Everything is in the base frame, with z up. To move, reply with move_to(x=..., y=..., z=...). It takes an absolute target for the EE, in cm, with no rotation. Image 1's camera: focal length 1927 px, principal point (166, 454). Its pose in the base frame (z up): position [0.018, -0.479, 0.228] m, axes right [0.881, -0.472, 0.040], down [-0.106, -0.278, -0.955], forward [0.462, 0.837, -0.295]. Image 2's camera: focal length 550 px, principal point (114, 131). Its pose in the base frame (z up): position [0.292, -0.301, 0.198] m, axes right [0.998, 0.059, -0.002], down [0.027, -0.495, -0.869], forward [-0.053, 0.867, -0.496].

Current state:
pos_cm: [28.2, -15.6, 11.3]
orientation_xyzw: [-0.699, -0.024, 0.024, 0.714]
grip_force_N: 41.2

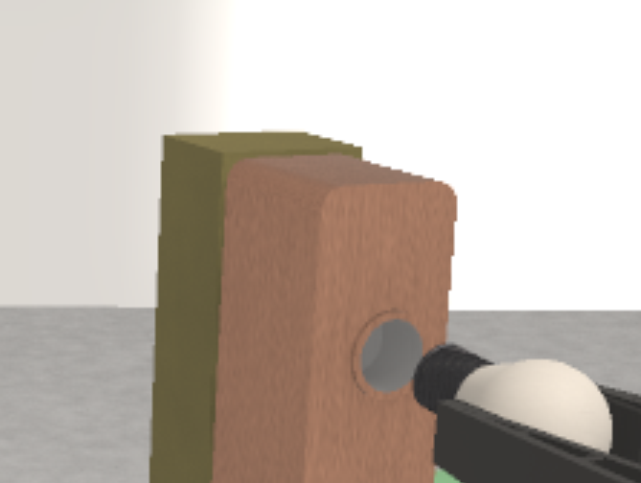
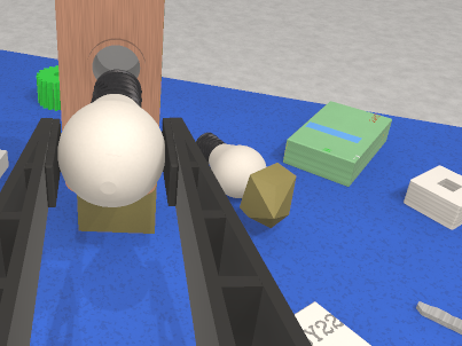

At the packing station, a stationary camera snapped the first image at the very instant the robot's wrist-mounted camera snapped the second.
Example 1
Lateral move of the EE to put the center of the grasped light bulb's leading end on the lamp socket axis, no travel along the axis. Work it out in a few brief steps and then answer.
Now at [28.2, -15.6, 11.3]
Move by [-0.2, 0.0, 0.1]
x: 28.2 - 0.2 = 28.0
y: -15.6 + 0.0 = -15.6
z: 11.3 + 0.1 = 11.4
=> move_to(x=28.0, y=-15.6, z=11.4)
